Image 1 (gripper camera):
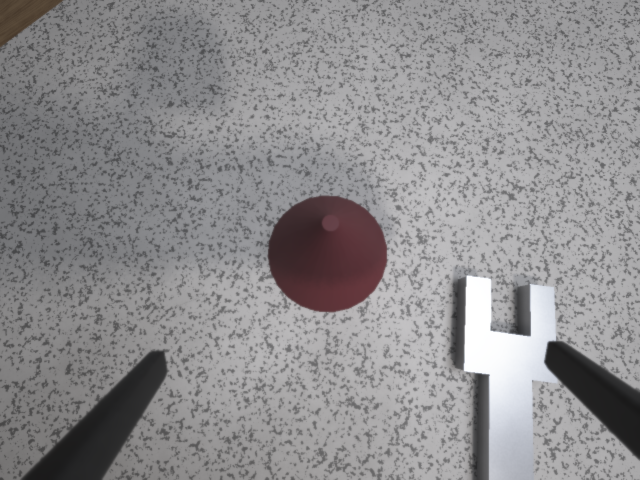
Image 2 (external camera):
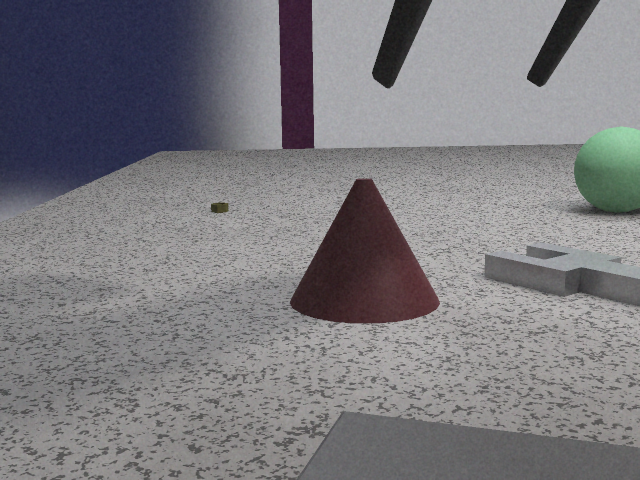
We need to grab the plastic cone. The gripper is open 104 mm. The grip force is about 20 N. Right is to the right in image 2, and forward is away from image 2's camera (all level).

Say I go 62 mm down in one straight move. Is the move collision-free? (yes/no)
yes
